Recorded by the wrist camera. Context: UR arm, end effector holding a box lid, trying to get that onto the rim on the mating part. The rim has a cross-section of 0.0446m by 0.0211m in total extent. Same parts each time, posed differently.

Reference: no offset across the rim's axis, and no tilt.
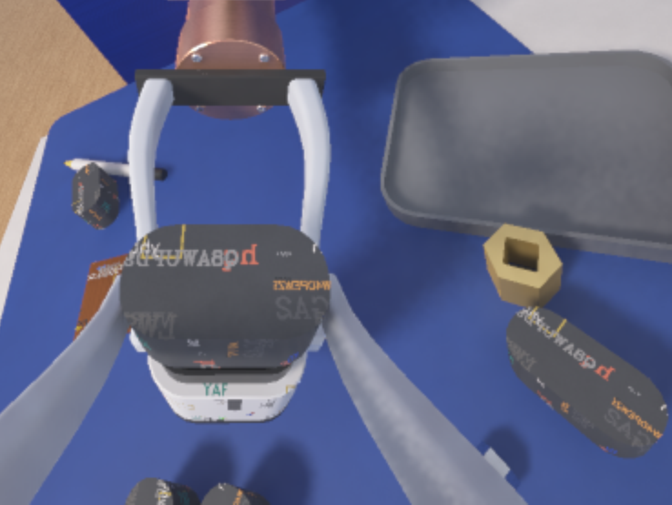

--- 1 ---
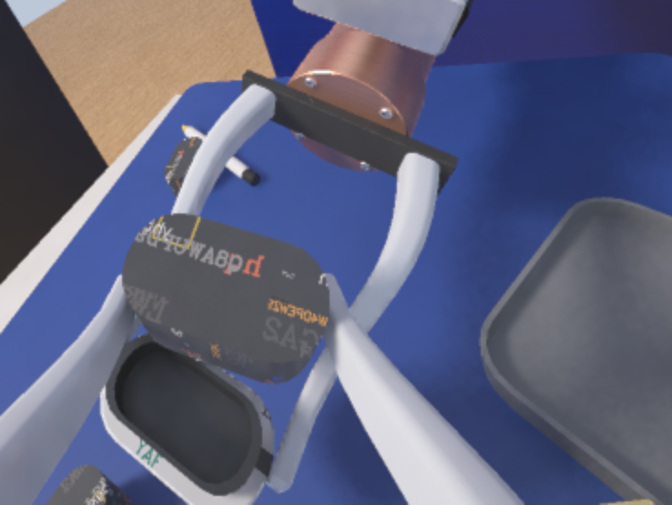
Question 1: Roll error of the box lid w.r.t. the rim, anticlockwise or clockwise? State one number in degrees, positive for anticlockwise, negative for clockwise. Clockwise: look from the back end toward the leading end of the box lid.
13.4
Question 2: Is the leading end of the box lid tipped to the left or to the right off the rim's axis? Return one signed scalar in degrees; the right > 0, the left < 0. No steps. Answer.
0.9
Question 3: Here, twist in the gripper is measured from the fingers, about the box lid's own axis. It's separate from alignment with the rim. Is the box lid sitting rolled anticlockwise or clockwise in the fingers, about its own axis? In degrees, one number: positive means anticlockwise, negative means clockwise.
-17.1
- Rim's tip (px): (181, 406)
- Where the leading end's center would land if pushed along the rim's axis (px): (227, 323)

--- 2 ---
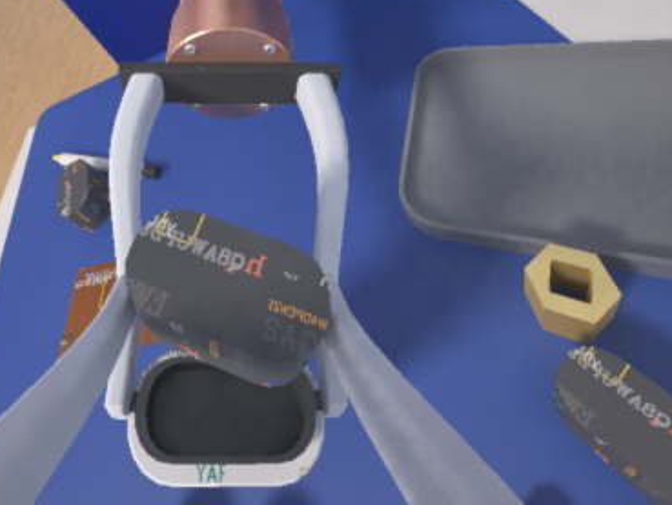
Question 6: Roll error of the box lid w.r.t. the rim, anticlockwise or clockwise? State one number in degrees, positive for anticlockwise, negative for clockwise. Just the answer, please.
-19.8
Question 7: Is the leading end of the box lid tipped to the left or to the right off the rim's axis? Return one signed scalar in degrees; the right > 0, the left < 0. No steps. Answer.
-0.2
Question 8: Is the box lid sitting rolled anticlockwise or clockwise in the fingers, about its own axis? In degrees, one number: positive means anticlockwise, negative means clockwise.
-19.8
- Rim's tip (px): (225, 406)
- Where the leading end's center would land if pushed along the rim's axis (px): (226, 313)

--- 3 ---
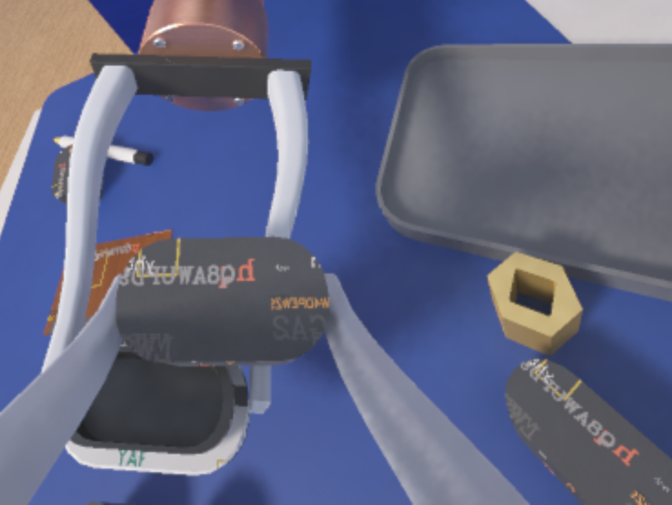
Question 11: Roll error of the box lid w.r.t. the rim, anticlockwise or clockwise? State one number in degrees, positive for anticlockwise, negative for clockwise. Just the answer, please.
3.4
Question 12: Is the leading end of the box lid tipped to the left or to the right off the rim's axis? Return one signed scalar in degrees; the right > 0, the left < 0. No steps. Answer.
1.7
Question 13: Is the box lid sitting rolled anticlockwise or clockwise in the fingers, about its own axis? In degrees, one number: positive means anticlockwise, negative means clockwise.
0.3
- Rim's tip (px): (146, 396)
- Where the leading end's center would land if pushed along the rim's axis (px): (229, 311)

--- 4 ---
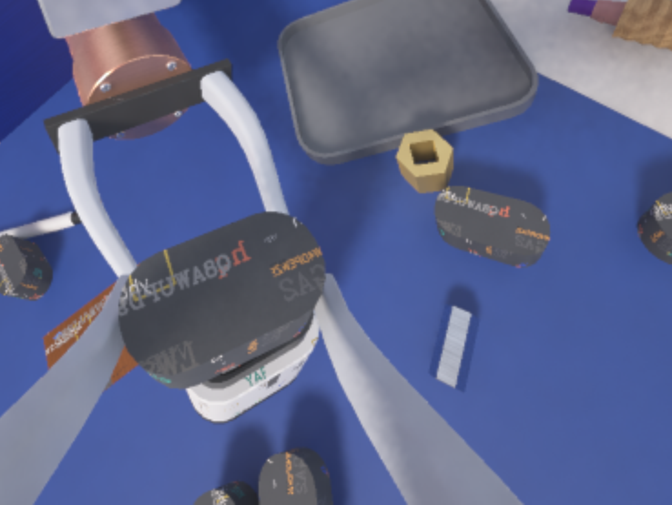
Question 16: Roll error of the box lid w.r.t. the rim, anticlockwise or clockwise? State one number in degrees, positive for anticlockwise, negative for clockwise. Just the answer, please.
-4.0
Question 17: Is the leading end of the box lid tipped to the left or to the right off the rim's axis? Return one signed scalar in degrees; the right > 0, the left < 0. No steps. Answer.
1.0
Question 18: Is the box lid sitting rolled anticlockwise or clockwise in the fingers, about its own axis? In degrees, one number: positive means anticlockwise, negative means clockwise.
21.9
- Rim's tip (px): (251, 324)
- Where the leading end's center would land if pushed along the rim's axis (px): (227, 338)

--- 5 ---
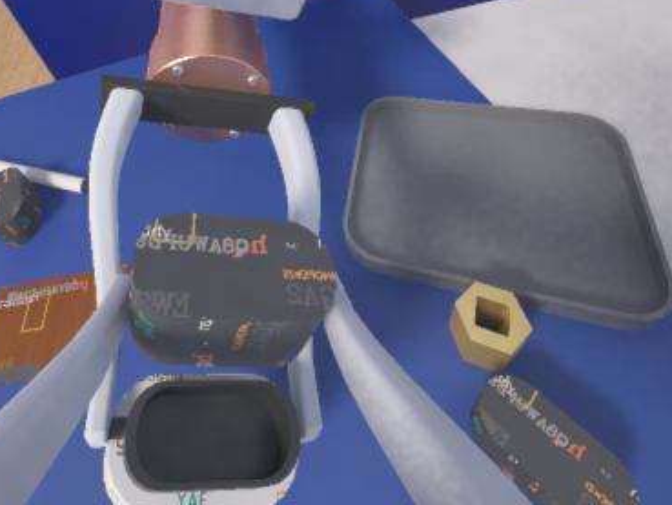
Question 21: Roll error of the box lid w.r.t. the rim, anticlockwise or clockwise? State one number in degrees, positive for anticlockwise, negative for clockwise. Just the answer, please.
-1.9
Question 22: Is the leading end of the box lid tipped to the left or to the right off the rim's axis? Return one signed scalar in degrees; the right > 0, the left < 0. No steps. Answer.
3.2
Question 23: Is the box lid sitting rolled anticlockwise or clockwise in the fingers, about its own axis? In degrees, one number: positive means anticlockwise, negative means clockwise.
1.4
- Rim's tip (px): (215, 430)
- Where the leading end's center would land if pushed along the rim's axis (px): (214, 324)

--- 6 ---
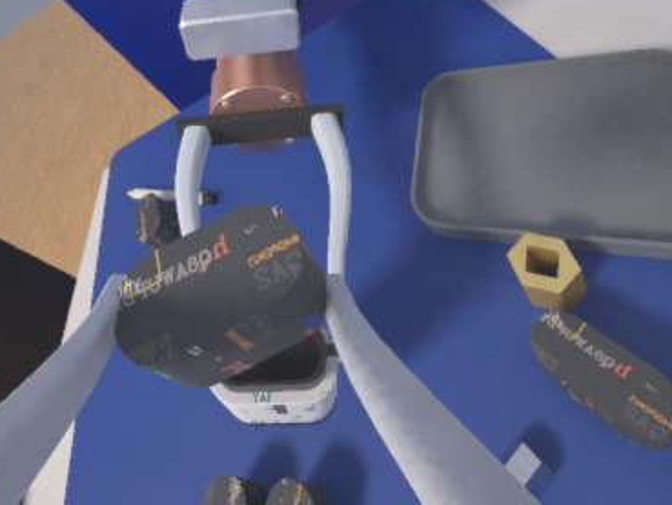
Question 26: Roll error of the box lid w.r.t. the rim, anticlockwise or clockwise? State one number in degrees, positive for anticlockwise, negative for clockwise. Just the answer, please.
18.2
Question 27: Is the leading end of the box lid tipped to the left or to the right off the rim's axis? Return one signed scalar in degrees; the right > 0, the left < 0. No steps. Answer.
13.1
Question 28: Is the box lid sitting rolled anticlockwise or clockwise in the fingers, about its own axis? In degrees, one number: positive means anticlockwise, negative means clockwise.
18.0
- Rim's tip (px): (267, 351)
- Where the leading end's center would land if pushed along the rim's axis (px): (266, 363)

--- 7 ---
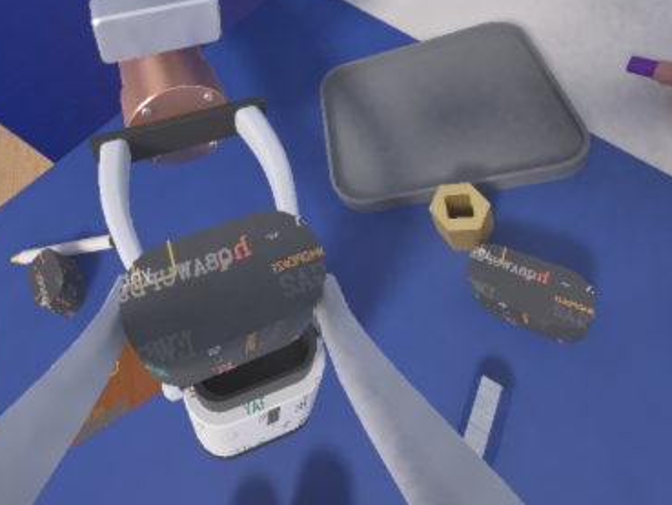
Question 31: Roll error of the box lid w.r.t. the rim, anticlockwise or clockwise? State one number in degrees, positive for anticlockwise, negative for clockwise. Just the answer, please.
1.4
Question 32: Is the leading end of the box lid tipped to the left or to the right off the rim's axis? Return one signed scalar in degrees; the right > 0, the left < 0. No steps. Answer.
-1.6
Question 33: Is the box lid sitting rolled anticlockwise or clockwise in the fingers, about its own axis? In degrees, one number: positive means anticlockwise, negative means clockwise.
19.2
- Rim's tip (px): (253, 350)
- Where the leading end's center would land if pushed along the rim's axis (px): (231, 359)
